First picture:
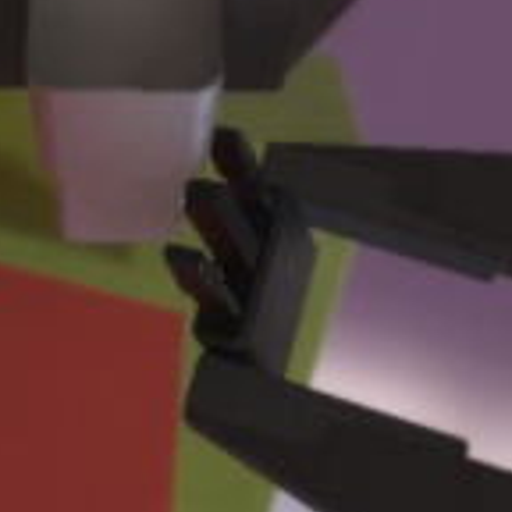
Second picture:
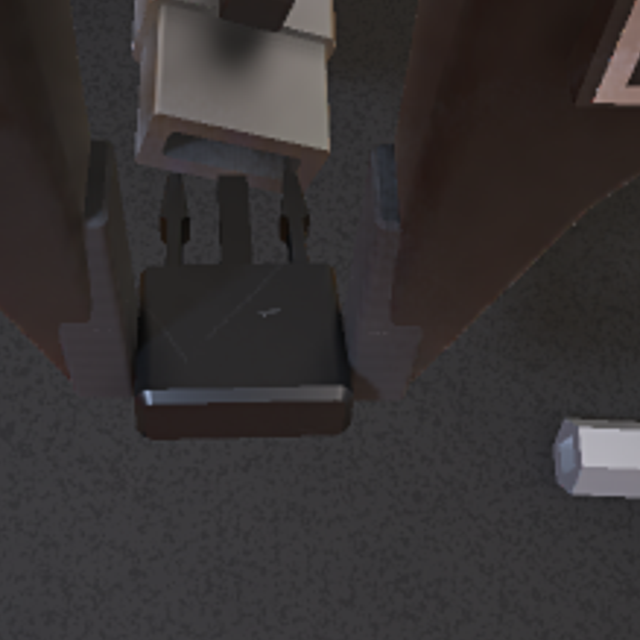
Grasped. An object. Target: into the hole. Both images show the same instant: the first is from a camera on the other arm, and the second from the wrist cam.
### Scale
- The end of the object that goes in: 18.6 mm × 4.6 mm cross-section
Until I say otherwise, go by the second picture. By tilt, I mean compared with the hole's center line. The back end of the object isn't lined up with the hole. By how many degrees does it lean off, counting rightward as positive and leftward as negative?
+2°

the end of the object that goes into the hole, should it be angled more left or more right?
right

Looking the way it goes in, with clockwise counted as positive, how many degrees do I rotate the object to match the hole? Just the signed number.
+18

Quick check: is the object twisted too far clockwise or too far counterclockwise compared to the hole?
counterclockwise

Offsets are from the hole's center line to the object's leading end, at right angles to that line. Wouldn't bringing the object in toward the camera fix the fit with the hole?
No

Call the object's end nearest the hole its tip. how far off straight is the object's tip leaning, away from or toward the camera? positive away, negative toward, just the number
+18°

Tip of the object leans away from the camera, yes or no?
Yes

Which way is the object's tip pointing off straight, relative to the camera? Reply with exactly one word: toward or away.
away
